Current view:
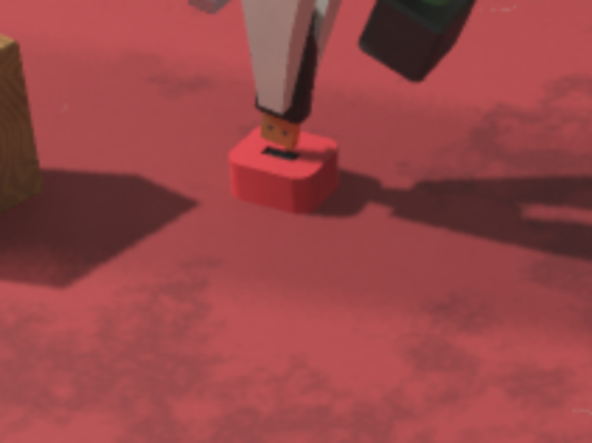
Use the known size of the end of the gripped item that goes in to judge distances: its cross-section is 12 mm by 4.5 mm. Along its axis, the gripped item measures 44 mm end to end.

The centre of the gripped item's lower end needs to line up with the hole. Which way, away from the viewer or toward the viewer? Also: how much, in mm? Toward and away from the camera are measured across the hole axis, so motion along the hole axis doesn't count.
toward, 0.1 mm

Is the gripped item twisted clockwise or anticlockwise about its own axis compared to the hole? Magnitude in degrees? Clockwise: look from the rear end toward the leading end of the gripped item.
Hard to tell from this view: probably between 8 degrees clockwise and 26 degrees anticlockwise. A closer look or another angle would help.

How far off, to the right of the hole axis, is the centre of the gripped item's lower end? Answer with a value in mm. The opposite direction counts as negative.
-0.1
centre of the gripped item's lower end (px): (279, 141)
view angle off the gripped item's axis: 54 degrees
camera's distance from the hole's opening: 66.2 cm
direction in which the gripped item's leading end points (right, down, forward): [-0.22, 0.76, 0.61]
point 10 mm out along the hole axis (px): (278, 128)
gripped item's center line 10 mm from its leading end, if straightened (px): (277, 115)
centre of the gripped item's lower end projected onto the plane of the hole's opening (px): (280, 153)
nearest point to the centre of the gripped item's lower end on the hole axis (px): (279, 141)
